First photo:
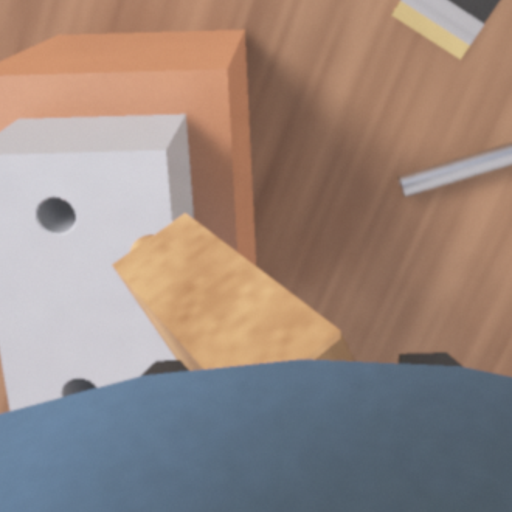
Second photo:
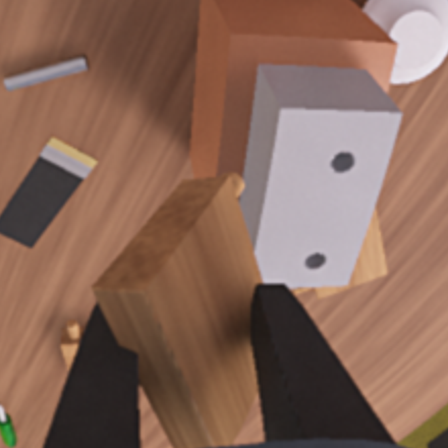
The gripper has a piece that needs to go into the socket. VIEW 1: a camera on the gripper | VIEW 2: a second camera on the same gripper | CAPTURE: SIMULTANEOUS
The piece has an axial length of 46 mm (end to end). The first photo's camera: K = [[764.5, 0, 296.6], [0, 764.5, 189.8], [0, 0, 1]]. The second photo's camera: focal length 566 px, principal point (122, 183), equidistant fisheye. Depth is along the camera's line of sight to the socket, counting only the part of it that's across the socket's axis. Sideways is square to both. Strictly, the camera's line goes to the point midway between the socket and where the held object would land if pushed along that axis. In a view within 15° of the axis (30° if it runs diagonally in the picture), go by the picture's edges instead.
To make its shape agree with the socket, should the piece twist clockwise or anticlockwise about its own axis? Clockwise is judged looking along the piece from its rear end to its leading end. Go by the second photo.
clockwise
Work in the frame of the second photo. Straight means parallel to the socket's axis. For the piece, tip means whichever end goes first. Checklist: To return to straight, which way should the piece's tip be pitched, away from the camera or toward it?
The tip should be pitched 14° toward the camera.
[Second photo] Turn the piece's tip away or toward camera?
toward
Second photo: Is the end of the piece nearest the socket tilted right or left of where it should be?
right
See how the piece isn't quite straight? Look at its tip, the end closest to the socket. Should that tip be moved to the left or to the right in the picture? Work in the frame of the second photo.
Left
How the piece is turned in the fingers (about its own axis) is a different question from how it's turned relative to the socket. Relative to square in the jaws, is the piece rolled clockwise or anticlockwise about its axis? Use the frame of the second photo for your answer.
anticlockwise
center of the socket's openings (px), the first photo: (69, 309)
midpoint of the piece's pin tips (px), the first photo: (197, 330)
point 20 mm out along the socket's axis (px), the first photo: (28, 378)
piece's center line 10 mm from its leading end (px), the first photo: (226, 360)
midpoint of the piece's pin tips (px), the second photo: (252, 240)
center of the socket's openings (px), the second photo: (328, 215)
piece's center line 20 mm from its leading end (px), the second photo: (219, 296)
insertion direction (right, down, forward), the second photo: [0.00, -0.59, 0.81]
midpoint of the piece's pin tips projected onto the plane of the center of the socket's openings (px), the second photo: (245, 217)
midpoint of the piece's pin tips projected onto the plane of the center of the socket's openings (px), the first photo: (203, 303)
